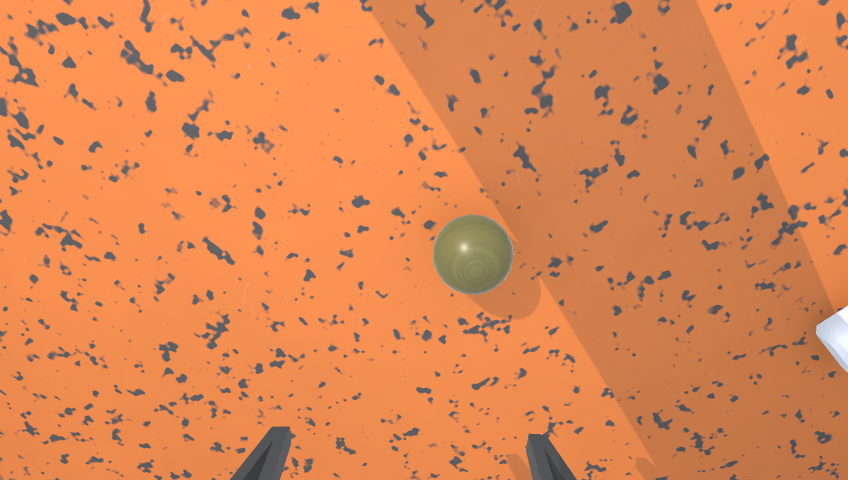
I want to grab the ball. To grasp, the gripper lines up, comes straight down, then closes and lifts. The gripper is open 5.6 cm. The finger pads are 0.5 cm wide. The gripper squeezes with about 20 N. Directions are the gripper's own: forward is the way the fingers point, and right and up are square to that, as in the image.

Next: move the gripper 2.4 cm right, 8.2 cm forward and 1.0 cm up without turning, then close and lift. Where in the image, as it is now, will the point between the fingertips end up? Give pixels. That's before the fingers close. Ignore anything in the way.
(477, 259)

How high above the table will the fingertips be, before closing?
1.7 cm

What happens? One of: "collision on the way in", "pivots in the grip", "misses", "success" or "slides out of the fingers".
success

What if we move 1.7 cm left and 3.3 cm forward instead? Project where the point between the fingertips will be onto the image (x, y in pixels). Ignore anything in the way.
(355, 353)

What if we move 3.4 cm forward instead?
(412, 352)
